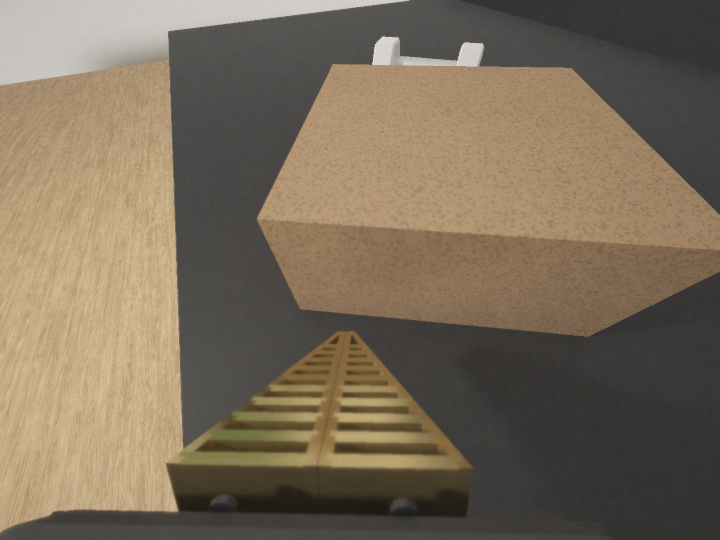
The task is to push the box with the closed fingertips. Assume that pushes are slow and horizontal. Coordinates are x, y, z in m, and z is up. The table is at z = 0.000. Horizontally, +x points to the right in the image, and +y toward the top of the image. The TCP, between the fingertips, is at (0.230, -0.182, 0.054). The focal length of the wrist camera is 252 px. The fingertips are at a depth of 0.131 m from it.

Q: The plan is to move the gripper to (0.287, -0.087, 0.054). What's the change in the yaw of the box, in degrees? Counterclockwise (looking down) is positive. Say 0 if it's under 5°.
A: 0

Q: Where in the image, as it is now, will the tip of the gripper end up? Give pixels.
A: (427, 215)

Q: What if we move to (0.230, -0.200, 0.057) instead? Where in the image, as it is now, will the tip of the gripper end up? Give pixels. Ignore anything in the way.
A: (345, 380)

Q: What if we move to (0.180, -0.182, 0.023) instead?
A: (268, 360)

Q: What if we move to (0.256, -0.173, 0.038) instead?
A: (391, 337)
